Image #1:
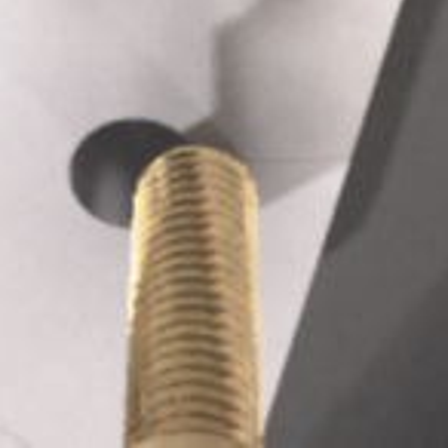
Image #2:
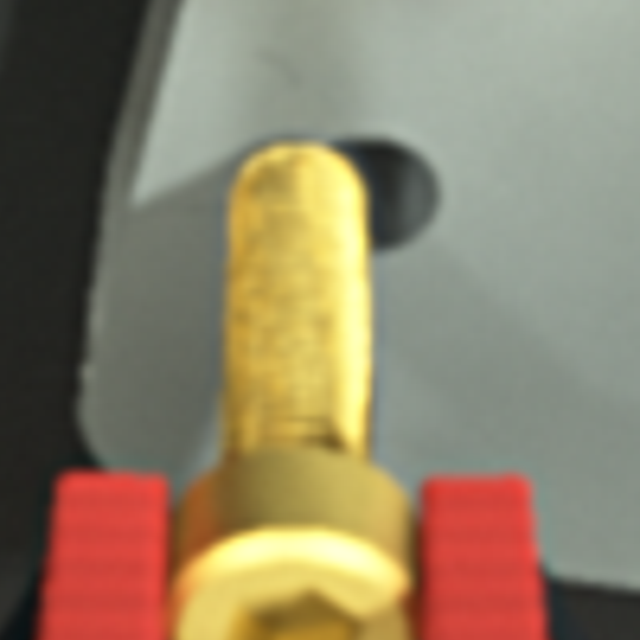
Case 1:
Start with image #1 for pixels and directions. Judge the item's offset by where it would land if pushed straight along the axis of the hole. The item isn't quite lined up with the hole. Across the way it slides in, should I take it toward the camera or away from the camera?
toward
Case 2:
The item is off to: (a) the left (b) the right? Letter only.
b
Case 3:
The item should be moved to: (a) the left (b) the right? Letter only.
a
